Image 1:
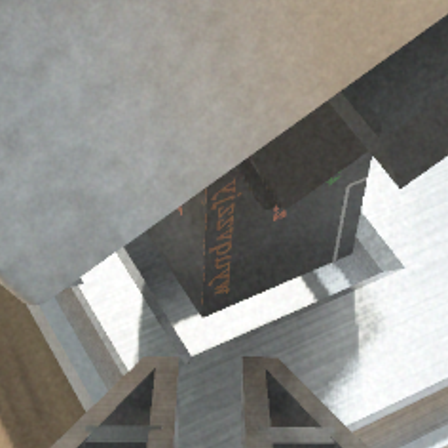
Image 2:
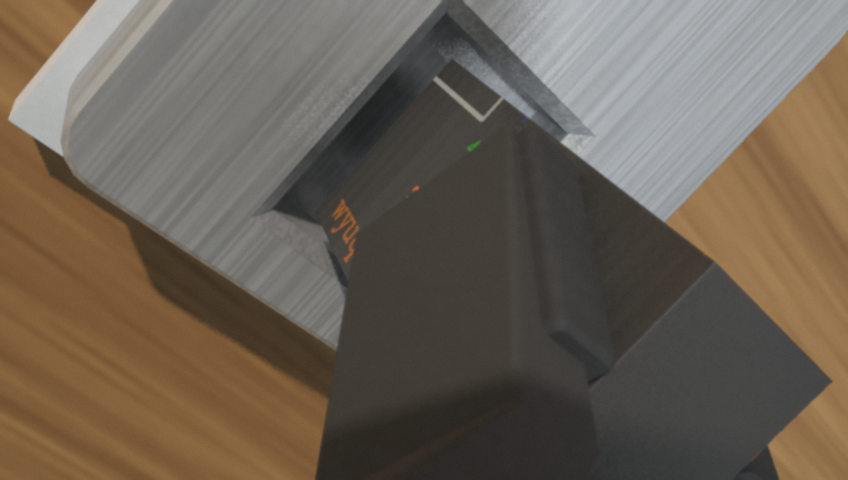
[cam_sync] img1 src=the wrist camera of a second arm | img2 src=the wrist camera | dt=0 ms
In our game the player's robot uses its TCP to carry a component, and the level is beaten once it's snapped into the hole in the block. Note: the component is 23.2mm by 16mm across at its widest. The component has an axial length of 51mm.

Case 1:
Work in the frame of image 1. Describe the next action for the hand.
It's lined up and straight, so push it straight in.

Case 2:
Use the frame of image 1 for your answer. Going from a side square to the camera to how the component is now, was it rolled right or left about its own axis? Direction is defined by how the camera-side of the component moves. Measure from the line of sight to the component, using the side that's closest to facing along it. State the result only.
Right
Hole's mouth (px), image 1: [249, 244]
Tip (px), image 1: [249, 244]
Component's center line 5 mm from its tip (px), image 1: [251, 220]
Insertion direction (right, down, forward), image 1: [-0.01, 0.55, 0.84]
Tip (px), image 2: [430, 176]
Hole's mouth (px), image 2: [430, 176]
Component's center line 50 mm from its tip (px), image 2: [644, 435]
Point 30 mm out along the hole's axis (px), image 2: [530, 297]
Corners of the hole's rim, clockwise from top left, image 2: [451, 15], [575, 139], [411, 315], [274, 215]
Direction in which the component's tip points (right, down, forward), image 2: [-0.29, -0.42, 0.86]
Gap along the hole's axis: 0.2 mm
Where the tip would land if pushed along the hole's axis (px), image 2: [429, 176]
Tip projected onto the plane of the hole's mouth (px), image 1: [249, 244]
